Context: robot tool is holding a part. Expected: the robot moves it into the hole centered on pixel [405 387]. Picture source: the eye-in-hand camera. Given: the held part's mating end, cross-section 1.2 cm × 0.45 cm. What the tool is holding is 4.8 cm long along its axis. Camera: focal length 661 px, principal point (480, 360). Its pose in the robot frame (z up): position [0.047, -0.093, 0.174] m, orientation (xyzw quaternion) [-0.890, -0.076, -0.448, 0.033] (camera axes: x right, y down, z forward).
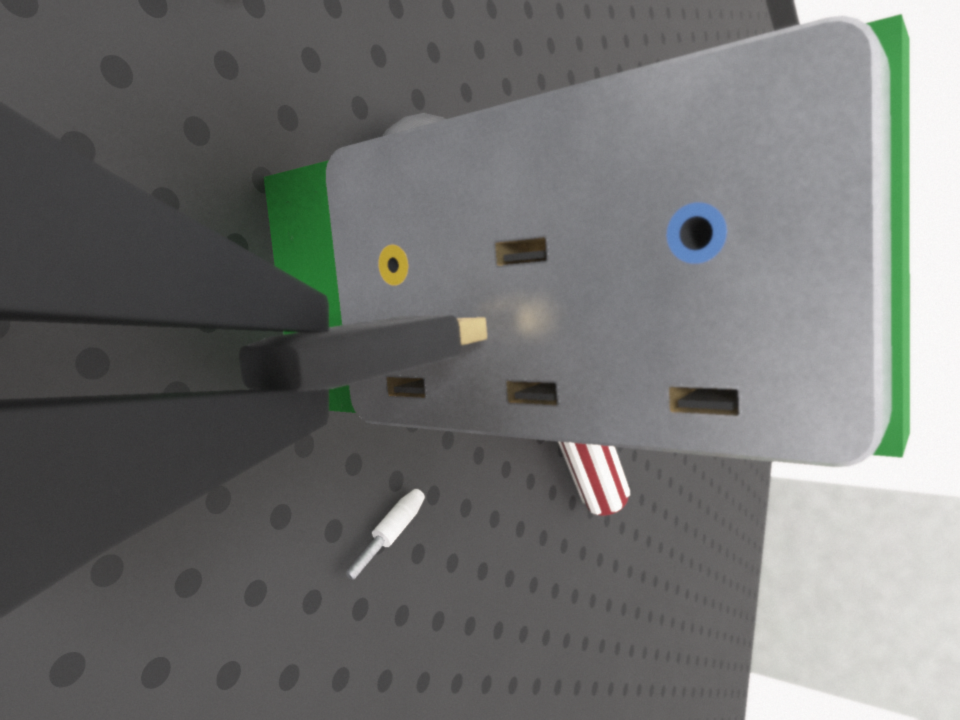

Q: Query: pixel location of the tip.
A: (463, 328)
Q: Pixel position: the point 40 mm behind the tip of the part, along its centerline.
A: (313, 359)
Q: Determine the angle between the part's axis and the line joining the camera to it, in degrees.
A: 38°
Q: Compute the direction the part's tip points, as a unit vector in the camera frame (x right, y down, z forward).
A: [0.59, -0.16, 0.79]
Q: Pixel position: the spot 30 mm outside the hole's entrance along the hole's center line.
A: (306, 414)
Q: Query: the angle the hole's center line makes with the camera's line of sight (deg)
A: 44°
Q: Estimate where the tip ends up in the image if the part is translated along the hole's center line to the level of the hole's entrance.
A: (481, 325)
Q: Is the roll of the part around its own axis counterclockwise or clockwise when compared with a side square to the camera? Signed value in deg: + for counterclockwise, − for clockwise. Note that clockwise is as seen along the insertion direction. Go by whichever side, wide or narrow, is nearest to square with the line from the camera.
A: -8
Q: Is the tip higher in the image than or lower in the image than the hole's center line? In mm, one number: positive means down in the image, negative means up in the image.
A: -9.6
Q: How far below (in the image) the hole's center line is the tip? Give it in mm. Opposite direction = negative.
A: -9.6
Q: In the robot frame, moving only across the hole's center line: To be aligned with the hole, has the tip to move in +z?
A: No
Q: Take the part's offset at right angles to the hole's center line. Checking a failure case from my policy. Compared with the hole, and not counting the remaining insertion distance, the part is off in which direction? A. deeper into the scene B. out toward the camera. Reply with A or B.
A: B
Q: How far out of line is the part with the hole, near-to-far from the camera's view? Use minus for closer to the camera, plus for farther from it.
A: -26.5 mm
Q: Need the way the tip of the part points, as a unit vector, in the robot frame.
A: [0.95, 0.32, 0.00]
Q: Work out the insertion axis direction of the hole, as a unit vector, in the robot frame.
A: [0.95, 0.32, 0.00]
